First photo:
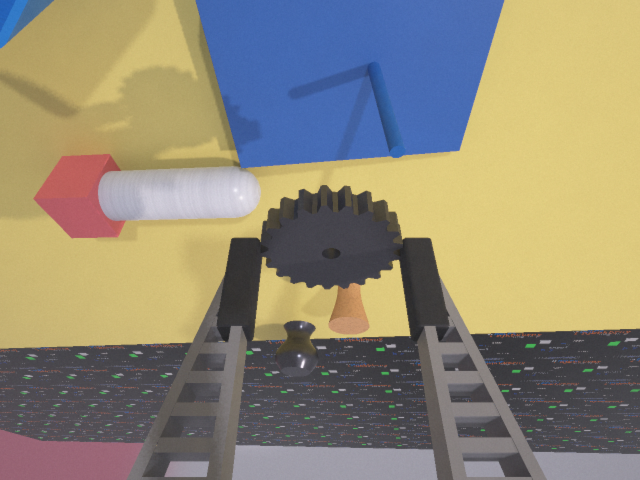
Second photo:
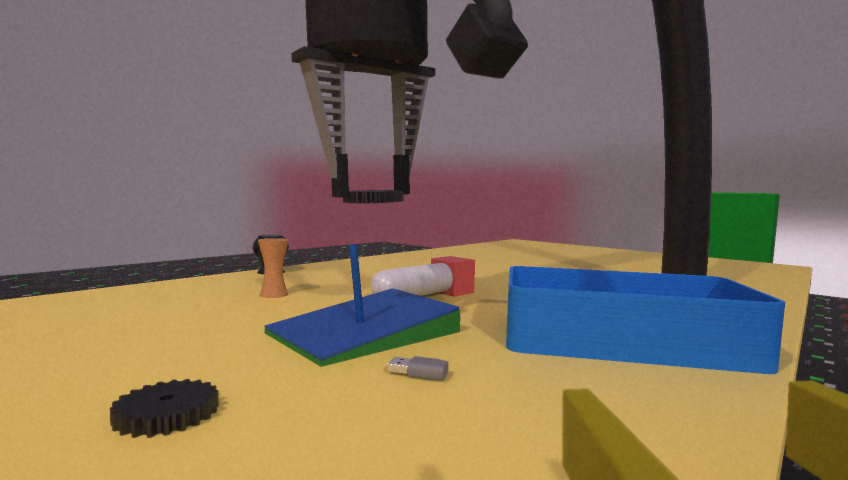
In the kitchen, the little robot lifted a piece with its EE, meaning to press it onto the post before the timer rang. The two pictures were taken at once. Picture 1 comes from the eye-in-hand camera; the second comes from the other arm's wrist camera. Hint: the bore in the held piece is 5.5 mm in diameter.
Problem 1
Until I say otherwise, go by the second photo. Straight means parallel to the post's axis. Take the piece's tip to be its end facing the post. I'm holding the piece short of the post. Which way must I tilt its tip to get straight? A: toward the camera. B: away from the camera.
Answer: B
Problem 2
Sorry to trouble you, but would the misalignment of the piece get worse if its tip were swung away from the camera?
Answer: No
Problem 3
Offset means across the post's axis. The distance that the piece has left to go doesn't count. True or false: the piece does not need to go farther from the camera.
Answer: True
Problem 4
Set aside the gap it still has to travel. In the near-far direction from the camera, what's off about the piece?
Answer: It's too far from the camera.
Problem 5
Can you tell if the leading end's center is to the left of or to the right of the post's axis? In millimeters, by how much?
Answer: 16.1 mm right
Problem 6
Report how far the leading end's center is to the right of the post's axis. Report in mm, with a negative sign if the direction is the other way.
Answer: 16.1
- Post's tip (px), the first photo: (397, 152)
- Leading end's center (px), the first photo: (330, 234)
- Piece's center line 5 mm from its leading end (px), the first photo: (331, 247)
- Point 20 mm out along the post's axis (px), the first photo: (410, 195)
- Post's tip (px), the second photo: (353, 245)
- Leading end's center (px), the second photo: (373, 201)
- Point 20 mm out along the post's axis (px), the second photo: (350, 215)
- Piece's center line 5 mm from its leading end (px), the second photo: (373, 194)
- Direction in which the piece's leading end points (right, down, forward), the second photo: [0.01, 0.99, 0.14]
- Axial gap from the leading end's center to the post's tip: 25.9 mm
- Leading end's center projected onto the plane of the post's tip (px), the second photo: (376, 238)
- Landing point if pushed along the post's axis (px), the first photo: (324, 175)
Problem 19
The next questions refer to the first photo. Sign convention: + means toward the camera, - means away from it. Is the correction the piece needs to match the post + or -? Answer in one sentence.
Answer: The correction is +.
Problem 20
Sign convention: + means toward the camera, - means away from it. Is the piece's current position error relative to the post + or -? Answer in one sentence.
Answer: The error is -.
